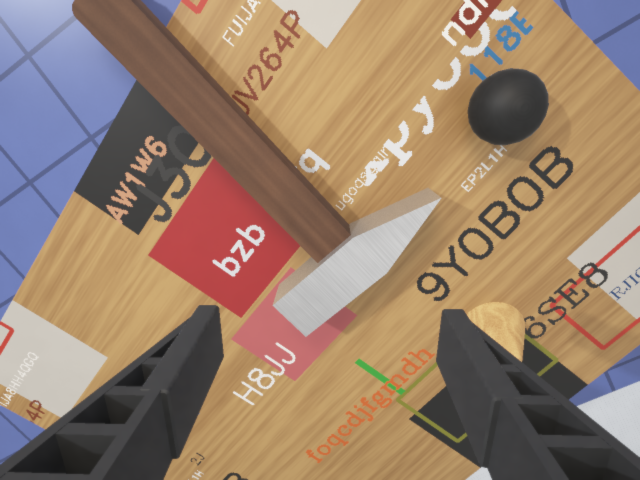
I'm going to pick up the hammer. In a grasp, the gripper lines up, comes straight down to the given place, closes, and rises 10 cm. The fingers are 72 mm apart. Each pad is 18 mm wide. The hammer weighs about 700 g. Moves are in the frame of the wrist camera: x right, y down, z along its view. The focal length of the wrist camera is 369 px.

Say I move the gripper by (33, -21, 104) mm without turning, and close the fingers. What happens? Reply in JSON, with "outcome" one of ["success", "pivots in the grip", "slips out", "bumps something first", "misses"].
{"outcome": "bumps something first"}

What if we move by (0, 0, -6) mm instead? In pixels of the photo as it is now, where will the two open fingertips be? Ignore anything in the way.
(216, 336) and (444, 341)

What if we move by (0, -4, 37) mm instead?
(244, 300) and (411, 303)

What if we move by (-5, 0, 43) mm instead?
(236, 308) and (396, 311)

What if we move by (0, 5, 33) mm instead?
(242, 324) and (412, 327)

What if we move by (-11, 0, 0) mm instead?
(188, 330) and (404, 334)

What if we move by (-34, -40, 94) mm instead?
(206, 224) and (328, 225)

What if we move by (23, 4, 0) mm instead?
(289, 344) and (506, 348)
